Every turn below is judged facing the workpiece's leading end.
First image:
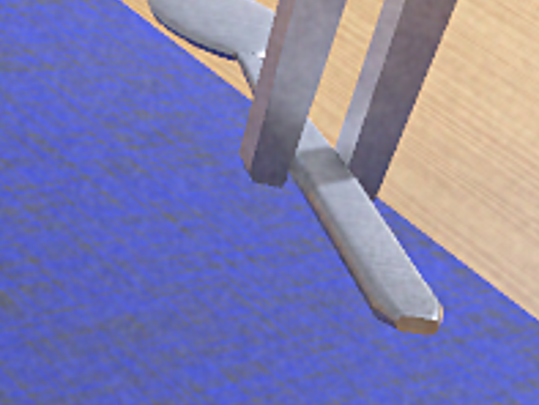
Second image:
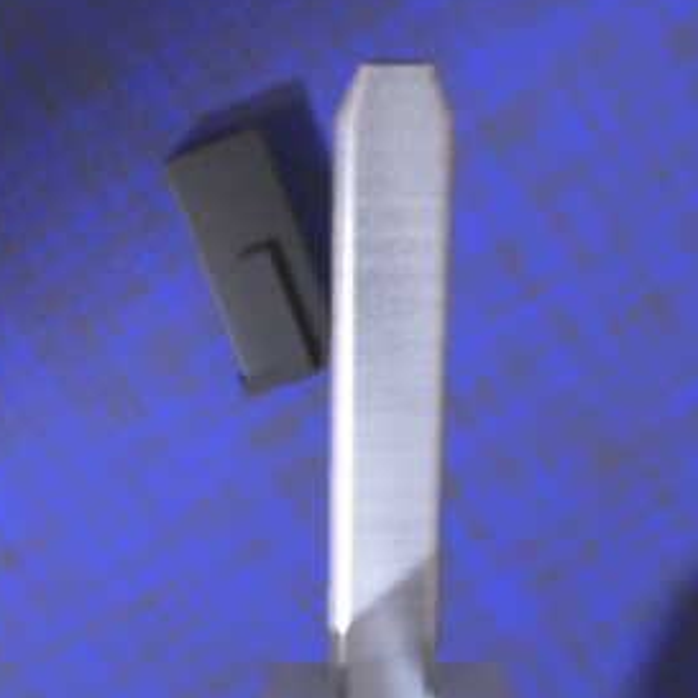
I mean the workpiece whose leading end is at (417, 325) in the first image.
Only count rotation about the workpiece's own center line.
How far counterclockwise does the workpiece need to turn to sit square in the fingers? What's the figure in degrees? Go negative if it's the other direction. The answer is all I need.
-3
